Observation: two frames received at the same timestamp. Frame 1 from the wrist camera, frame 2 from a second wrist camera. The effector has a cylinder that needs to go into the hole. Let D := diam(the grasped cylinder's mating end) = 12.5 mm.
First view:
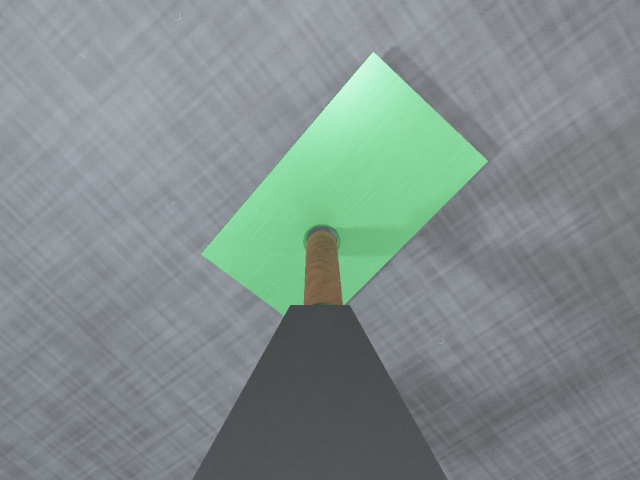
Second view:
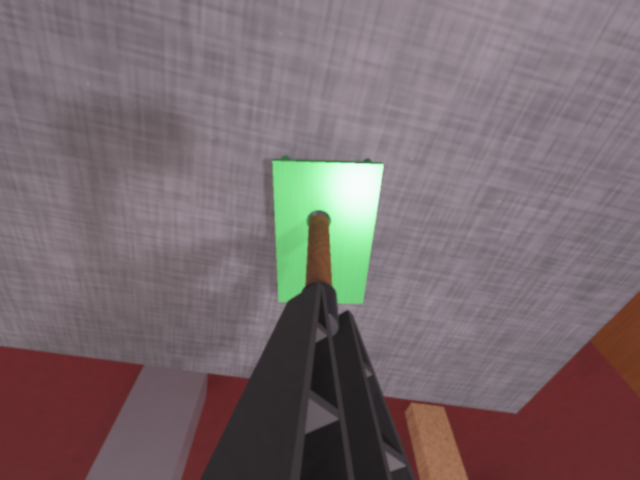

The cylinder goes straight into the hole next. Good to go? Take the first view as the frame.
Yes. It's lined up and straight, so guide it straight in.
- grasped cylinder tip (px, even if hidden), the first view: (321, 244)
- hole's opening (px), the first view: (321, 241)
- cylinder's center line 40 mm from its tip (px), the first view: (322, 289)
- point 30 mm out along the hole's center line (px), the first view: (322, 272)
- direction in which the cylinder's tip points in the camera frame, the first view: [-0.01, -0.37, 0.93]
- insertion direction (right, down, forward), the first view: [0.00, -0.37, 0.93]
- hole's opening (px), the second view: (318, 221)
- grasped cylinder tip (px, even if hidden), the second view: (318, 223)
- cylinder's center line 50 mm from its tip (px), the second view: (318, 275)
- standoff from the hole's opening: 2.8 mm
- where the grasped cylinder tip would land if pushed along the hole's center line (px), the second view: (318, 220)
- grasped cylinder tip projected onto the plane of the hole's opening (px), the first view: (321, 241)
